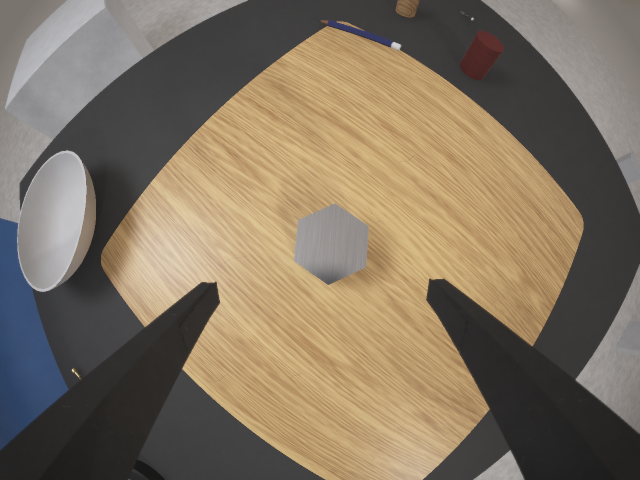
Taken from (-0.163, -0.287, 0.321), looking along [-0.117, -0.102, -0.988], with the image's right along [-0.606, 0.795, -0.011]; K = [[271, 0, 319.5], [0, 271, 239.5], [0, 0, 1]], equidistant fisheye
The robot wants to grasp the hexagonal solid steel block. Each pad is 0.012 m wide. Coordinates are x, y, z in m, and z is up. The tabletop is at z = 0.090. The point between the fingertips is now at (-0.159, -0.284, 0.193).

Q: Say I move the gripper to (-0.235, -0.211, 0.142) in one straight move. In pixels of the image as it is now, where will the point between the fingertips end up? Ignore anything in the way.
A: (465, 262)

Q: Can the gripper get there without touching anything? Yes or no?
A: Yes

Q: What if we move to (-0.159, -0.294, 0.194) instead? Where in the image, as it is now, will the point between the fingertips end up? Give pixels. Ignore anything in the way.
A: (306, 280)

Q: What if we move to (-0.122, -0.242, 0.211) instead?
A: (347, 418)
